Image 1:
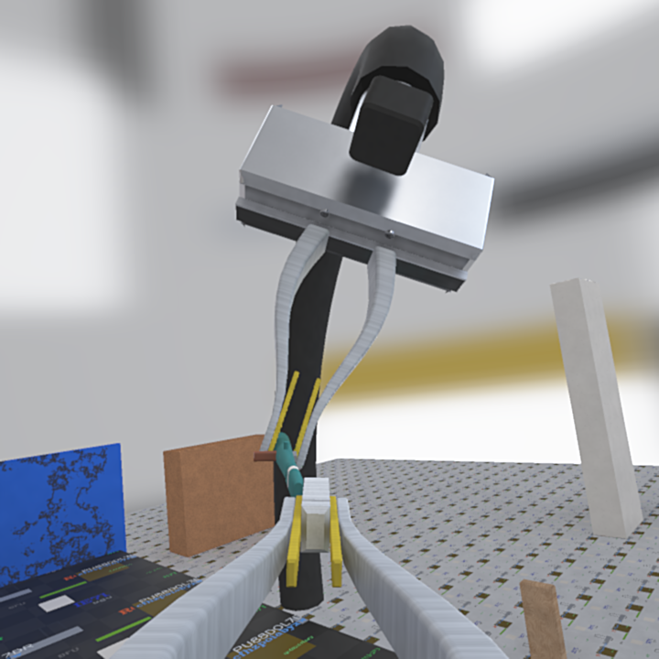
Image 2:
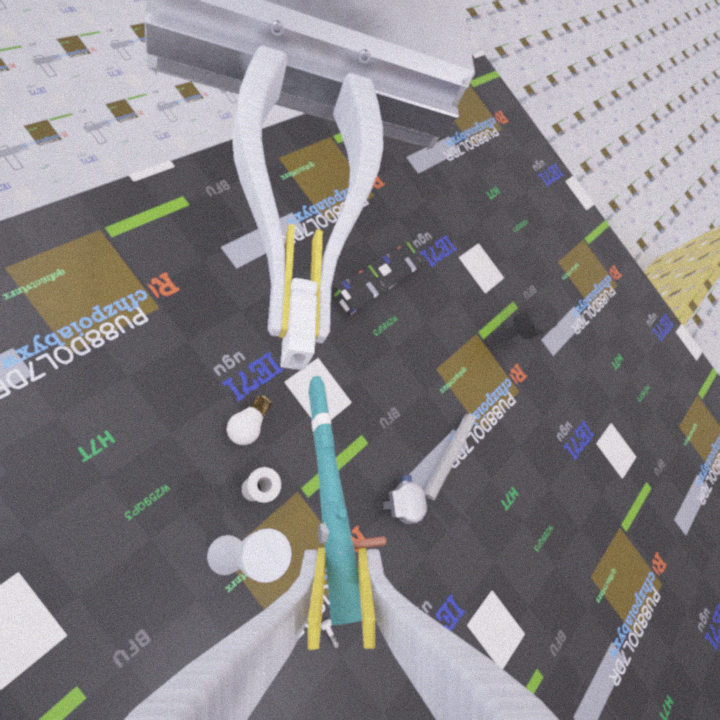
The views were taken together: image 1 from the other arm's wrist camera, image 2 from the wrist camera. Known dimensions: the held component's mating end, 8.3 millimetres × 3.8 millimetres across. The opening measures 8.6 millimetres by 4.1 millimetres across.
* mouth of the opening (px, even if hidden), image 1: [316, 497]
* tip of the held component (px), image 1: [298, 491]
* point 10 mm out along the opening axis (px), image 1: [316, 486]
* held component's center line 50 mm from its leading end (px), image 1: [283, 453]
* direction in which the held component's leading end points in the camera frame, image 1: [0.19, -0.02, -0.98]
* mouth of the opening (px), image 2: [297, 360]
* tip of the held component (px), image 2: [315, 379]
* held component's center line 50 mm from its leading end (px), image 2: [340, 560]
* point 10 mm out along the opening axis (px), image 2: [295, 391]
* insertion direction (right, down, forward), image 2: [-0.01, -0.89, 0.46]
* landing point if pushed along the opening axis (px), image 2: [315, 362]
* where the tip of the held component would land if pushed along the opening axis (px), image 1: [297, 497]
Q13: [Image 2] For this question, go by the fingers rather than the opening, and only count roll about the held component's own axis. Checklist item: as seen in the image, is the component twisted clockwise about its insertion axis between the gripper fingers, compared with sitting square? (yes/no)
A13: Yes
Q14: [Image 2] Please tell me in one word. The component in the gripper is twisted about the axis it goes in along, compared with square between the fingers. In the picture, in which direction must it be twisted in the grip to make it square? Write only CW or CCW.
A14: CCW
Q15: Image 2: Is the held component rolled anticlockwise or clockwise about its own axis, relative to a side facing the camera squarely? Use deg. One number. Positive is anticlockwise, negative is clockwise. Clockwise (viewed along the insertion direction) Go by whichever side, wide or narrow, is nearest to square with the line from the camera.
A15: -17
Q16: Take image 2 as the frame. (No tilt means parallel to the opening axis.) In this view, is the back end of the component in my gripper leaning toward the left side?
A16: No
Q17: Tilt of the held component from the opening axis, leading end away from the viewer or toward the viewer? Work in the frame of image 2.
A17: toward
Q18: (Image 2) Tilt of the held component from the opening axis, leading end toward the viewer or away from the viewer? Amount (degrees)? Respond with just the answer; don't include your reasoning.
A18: toward, 2 degrees
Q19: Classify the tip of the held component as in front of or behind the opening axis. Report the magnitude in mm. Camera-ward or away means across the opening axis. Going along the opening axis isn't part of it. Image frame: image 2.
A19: behind, 1.3 mm
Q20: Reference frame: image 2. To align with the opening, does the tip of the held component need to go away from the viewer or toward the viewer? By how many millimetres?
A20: toward, 1.3 mm
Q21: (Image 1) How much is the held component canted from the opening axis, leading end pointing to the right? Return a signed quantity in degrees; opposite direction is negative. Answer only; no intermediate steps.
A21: 10
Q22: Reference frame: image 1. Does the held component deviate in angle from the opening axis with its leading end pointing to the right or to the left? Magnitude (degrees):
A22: right, 10 degrees
